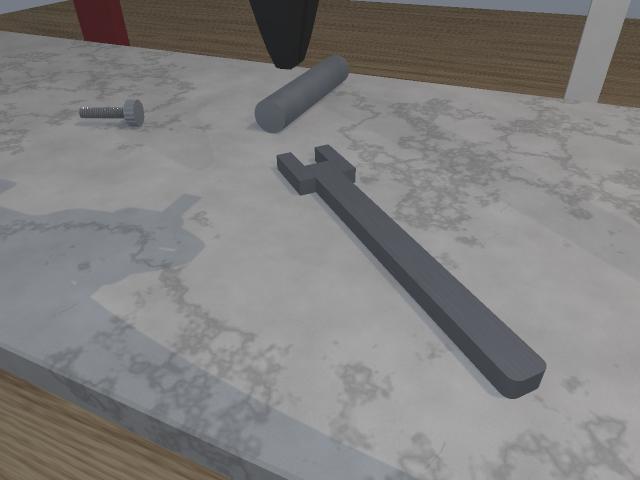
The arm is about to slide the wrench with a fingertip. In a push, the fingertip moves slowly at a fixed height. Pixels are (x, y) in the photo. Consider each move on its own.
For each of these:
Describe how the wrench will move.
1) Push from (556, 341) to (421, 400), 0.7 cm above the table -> It slides, and turns clockwise by about 20° (seen from above).
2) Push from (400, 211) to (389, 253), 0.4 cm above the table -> It slides, and turns clockwise by about 10° (seen from above).
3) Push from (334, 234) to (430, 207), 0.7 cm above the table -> It slides, and turns clockwise by about 25° (seen from above).
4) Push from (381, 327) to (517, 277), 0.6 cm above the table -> It slides, and turns counterclockwise by about 25° (seen from above).
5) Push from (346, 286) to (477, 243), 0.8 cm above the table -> It slides, and turns counterclockwise by about 30° (seen from above).
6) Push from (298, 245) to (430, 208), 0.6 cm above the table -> It slides, and turns clockwise by about 25° (seen from above).
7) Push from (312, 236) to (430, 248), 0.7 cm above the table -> It slides, and turns counterclockwise by about 15° (seen from above).
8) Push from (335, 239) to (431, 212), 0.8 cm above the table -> It slides, and turns counterclockwise by about 20° (seen from above).
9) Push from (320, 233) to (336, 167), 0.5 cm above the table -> It slides, and turns clockwise by about 15° (seen from above).
